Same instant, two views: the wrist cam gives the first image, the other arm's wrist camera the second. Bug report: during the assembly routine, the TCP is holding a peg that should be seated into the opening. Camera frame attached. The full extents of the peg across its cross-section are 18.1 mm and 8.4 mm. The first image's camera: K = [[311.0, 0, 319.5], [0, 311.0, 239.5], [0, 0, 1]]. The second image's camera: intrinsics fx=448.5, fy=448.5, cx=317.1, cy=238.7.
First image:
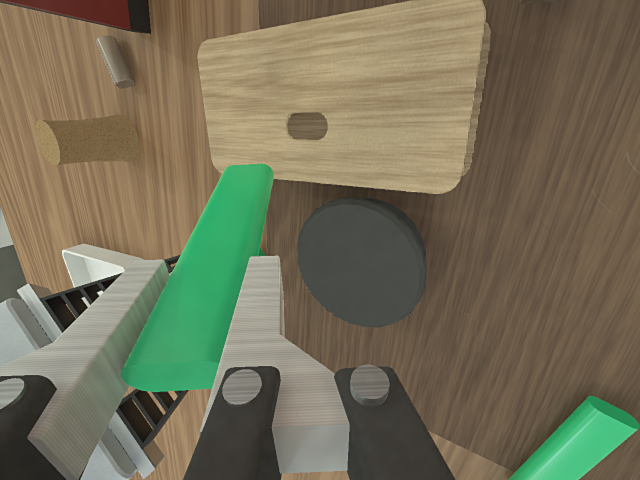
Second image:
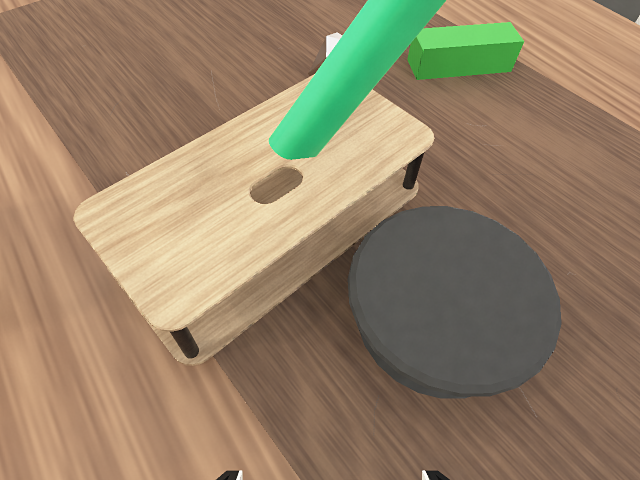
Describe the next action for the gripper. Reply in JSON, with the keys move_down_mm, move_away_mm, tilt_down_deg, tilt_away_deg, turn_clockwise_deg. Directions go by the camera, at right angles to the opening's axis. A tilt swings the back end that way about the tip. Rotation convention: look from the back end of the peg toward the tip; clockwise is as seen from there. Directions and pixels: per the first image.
{"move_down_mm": -14.9, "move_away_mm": -6.7, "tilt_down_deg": -20, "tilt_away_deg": 29, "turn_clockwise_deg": -2}
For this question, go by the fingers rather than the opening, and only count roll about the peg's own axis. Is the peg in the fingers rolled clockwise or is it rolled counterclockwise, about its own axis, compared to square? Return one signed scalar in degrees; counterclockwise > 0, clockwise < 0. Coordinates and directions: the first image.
2.0
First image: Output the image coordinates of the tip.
[248, 175]
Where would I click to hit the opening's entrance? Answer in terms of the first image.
[305, 126]
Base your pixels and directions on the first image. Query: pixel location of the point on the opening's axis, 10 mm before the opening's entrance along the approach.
[291, 127]
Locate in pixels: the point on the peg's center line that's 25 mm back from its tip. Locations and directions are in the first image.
[235, 212]
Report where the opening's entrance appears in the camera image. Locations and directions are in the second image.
[276, 183]
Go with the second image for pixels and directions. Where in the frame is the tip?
[294, 146]
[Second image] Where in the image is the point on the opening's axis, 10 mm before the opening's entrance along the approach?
[275, 163]
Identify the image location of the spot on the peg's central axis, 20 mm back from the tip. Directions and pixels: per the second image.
[339, 89]
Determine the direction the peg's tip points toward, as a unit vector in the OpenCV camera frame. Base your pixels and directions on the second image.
[-0.57, 0.57, 0.59]
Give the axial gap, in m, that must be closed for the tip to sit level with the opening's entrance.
0.0317 m
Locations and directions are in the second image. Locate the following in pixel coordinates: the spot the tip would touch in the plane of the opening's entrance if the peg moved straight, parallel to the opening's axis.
[296, 217]
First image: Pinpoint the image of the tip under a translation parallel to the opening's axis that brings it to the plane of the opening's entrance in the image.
[297, 164]
